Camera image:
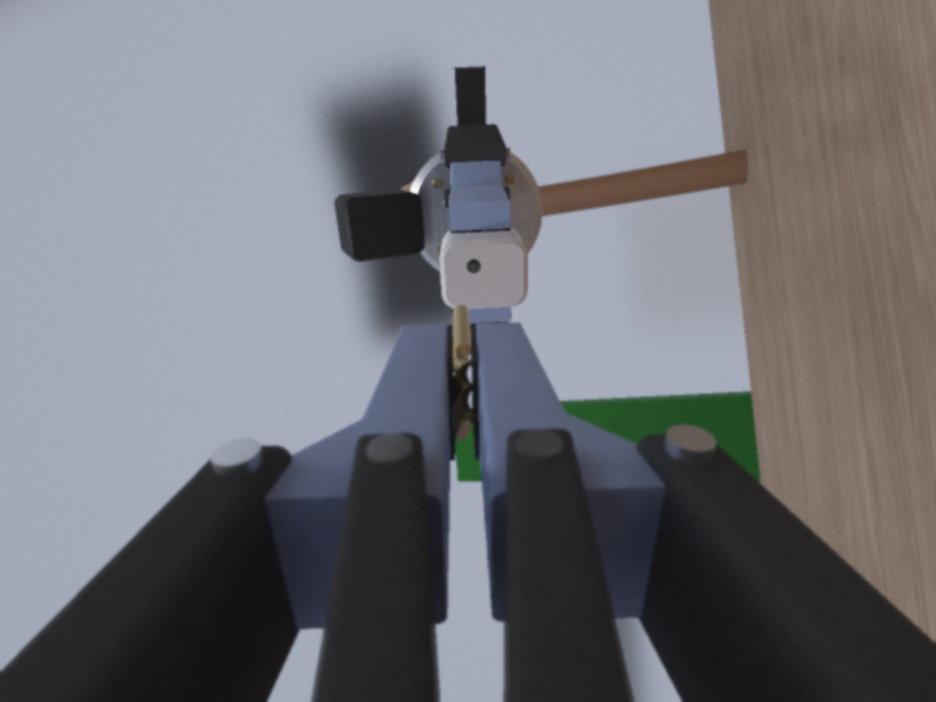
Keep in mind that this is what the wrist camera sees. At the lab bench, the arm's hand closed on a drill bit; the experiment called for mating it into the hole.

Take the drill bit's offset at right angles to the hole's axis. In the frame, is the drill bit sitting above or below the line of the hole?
Below
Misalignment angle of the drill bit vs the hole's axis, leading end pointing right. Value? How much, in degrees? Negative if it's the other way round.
-0.9
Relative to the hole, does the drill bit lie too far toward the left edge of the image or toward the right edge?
It lies too far toward the left edge.
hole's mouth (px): (473, 266)
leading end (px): (461, 311)
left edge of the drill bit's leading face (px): (453, 311)
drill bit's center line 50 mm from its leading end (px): (464, 426)
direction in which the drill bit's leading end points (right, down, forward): [-0.02, -0.42, 0.91]
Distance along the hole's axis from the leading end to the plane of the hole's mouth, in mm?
Hard to tell from nearly end-on: probably 21 to 36 mm. A look from the side would help.
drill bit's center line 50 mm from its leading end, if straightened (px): (458, 422)
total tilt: 1.3°
